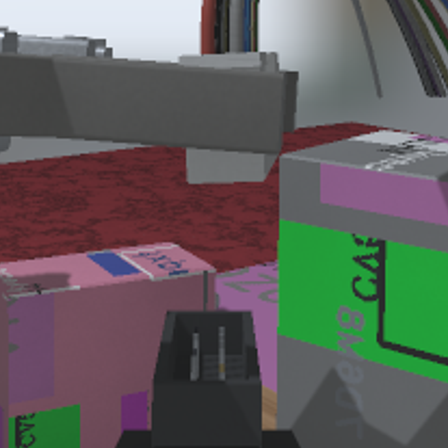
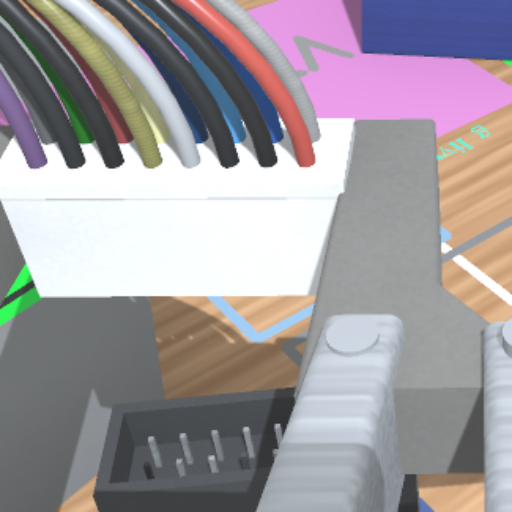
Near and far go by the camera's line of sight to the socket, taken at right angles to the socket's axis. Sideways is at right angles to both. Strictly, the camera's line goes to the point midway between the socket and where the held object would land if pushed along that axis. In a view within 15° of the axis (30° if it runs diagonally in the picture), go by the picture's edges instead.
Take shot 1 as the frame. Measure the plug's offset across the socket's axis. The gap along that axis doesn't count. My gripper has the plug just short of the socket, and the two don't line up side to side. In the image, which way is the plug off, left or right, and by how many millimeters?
Right, 4.7 mm
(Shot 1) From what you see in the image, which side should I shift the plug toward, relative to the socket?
The left
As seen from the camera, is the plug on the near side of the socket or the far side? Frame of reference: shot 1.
far
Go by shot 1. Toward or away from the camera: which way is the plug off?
Away from the camera
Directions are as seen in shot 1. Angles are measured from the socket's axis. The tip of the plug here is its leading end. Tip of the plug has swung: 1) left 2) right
2
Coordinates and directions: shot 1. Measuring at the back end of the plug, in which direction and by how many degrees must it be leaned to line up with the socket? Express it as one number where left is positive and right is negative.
-3°
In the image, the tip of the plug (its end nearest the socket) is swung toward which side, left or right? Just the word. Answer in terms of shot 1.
right
